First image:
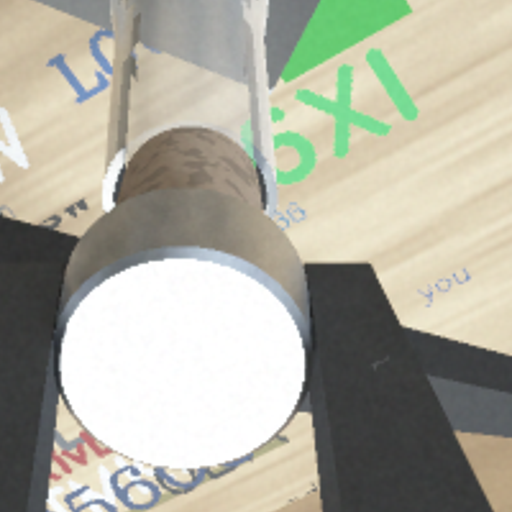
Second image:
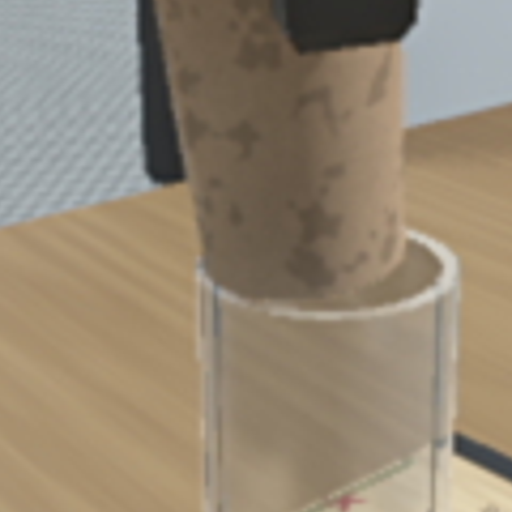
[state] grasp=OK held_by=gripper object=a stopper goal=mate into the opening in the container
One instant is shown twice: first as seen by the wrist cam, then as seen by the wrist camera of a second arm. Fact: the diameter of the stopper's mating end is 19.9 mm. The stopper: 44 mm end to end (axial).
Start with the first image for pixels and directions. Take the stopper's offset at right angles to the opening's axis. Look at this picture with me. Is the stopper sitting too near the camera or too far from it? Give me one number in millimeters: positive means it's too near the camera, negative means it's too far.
+2.1 mm

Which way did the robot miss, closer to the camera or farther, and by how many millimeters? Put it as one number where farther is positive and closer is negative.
-2.1 mm

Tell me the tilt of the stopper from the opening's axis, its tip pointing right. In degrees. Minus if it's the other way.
1

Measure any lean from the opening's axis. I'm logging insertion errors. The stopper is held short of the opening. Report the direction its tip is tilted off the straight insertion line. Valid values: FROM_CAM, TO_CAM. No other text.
FROM_CAM

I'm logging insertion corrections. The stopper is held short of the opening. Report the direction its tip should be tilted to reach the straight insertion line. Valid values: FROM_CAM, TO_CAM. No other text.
TO_CAM
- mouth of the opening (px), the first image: (190, 198)
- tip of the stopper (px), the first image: (190, 189)
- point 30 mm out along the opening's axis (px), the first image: (190, 334)
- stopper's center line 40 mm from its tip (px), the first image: (182, 349)
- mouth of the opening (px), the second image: (327, 264)
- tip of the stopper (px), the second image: (303, 255)
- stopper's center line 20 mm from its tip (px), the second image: (281, 35)
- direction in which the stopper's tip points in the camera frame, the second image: [0.10, 0.93, 0.36]
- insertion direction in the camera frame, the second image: [0.01, 0.95, 0.32]
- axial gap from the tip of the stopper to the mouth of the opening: 1.0 mm
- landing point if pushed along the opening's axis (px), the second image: (303, 265)
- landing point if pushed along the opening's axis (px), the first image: (190, 185)
